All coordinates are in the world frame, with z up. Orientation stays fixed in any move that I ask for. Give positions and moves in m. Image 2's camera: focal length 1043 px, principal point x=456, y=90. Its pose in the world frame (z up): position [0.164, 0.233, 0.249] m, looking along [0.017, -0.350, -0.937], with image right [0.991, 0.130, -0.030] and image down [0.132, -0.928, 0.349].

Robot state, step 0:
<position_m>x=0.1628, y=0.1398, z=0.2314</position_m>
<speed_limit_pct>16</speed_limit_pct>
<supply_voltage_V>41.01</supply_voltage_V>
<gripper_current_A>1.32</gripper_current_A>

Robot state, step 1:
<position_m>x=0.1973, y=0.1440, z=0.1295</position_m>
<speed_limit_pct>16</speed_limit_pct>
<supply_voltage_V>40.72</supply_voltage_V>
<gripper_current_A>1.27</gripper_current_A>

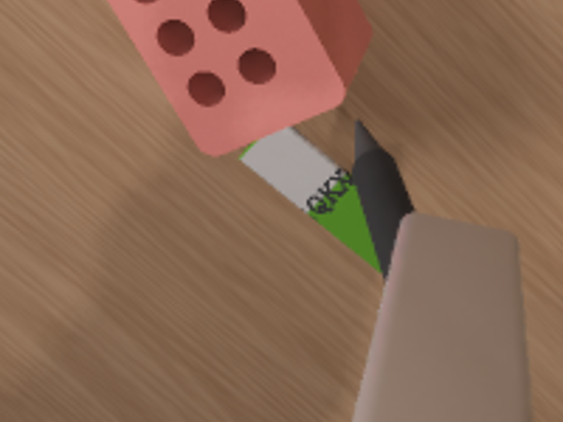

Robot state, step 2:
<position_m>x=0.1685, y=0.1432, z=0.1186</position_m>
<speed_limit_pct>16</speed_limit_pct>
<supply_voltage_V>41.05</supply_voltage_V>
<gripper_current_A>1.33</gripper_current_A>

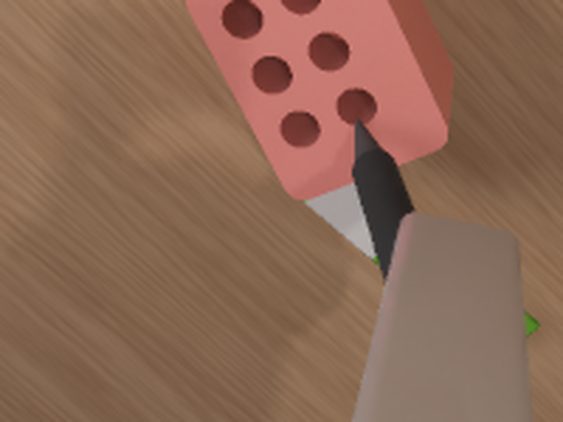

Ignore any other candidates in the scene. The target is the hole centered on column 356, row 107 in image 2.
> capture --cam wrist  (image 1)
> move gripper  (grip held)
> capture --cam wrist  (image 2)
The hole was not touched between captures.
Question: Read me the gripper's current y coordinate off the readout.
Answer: 0.1432 m
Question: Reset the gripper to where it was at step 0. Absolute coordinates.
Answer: x=0.1628, y=0.1398, z=0.2314
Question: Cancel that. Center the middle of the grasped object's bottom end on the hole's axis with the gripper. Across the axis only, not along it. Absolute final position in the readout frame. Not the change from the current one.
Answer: x=0.1678, y=0.1467, z=0.1186
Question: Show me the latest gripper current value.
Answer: 1.33 A
